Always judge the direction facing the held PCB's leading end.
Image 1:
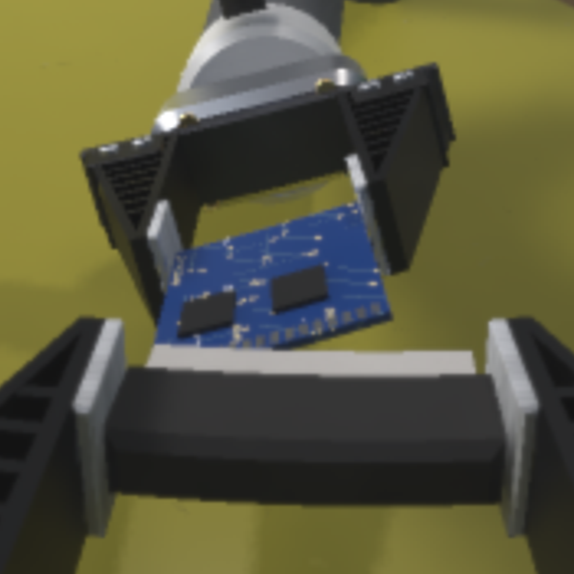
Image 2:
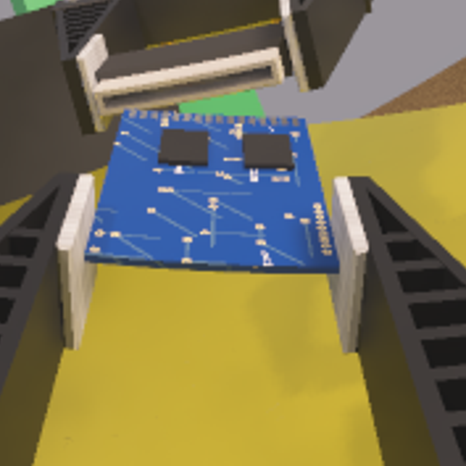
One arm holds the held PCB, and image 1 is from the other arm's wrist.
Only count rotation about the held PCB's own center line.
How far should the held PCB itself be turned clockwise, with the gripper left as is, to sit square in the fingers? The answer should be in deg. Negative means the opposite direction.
3
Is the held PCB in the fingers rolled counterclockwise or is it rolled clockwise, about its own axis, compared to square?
Counterclockwise
